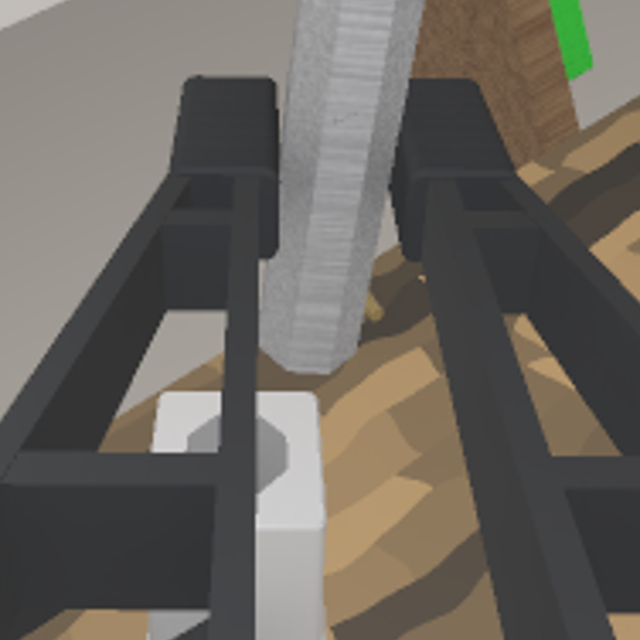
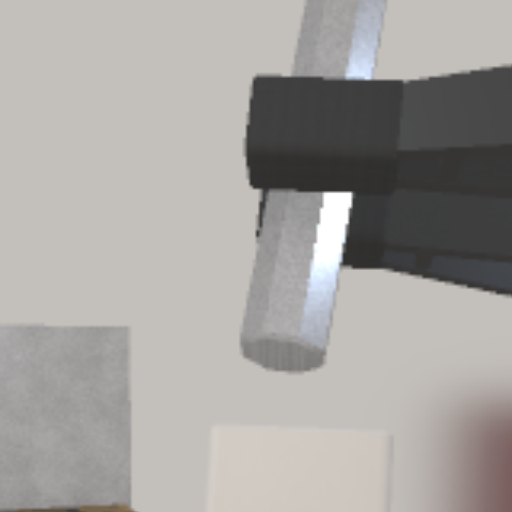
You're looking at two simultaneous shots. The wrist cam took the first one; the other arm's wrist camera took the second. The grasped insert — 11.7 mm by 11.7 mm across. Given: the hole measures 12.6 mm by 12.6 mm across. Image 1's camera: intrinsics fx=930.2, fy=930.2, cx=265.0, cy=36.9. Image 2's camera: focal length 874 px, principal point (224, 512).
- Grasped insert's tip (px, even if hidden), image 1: (305, 338)
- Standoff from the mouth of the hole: 15 mm
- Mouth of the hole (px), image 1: (236, 452)
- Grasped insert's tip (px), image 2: (281, 356)
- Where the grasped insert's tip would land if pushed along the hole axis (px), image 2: (275, 460)
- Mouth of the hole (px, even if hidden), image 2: (301, 447)
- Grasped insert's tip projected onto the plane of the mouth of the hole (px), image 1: (302, 429)
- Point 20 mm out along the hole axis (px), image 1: (236, 323)
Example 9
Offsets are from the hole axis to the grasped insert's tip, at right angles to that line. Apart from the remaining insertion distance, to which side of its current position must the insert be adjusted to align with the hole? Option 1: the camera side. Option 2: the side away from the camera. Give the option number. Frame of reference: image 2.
1
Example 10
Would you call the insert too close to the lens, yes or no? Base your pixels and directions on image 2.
No
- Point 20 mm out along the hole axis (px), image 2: (310, 297)
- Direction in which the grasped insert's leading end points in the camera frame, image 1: [-0.09, 0.87, 0.48]
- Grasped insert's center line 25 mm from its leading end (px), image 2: (310, 197)
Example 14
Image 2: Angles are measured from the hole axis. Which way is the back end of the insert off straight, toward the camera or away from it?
Away from the camera, by 4°.
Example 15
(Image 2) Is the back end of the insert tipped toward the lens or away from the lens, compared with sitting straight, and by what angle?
Away from the lens, 4°
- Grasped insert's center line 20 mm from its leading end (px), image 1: (326, 209)
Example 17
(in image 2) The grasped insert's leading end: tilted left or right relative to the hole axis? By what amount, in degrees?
Left, 6°
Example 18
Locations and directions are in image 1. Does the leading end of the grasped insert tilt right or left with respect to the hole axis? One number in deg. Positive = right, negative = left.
-5
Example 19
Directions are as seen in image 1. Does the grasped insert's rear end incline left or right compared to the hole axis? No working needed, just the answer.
Right
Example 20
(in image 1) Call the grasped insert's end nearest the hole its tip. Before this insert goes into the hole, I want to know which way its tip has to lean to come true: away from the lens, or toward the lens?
Toward the lens
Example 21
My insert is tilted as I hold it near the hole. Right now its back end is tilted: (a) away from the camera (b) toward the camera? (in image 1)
b
